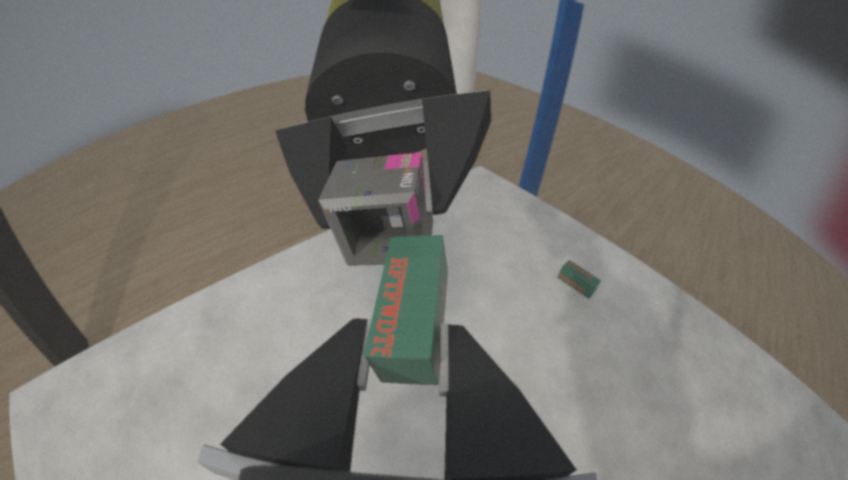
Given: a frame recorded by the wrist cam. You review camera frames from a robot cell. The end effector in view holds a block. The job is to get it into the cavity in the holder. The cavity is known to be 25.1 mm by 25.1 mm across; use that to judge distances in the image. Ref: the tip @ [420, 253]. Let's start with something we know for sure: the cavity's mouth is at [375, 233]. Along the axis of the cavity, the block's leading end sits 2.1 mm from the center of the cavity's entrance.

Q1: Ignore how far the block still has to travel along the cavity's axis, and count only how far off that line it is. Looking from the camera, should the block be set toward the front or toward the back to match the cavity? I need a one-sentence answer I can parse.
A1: It should be set toward the front.
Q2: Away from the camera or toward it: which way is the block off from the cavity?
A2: away
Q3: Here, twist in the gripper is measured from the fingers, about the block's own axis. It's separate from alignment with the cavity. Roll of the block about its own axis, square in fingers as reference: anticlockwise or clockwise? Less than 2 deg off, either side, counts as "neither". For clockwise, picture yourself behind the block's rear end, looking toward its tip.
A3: anticlockwise
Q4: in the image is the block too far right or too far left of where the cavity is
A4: too far right
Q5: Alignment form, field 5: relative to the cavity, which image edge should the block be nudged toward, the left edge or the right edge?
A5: Left edge
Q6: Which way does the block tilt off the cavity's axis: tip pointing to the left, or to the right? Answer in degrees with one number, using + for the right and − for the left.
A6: 1
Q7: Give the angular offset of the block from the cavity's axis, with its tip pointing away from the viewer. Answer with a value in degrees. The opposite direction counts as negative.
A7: 1
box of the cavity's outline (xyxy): [335, 206, 412, 257]
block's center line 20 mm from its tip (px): [414, 294]
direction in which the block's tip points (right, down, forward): [0.10, -0.70, 0.71]
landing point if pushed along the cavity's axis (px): [421, 249]
